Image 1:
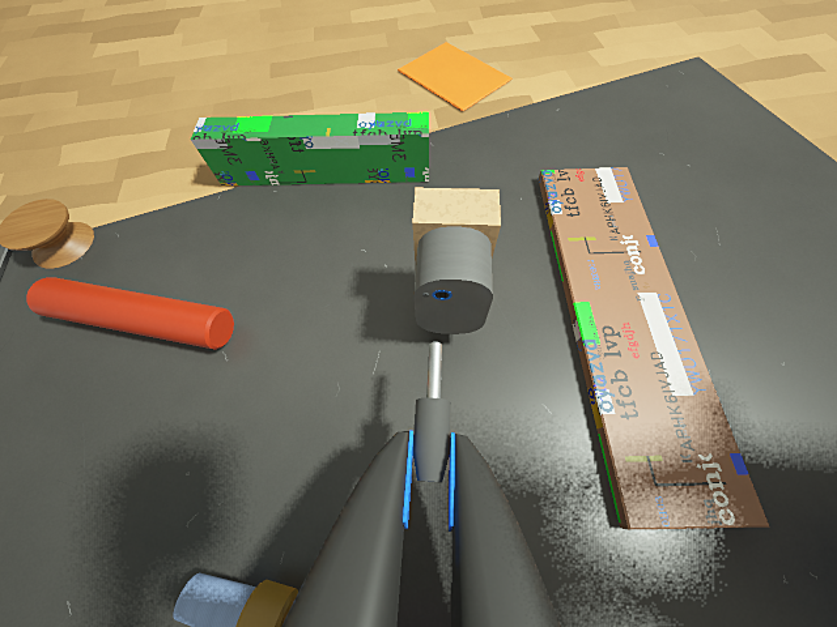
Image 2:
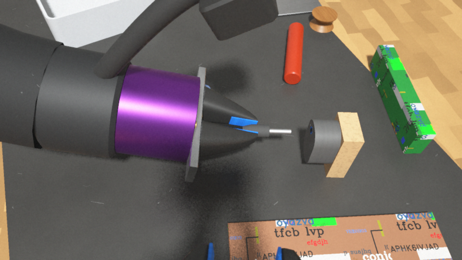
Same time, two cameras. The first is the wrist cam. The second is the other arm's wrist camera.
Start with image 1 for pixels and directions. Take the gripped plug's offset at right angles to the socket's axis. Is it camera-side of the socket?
No.

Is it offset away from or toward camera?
Away

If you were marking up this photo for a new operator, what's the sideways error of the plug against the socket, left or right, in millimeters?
Left, 1.4 mm

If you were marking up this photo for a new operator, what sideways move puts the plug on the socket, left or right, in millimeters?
Right, 1.4 mm

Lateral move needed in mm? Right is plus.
1.4 mm
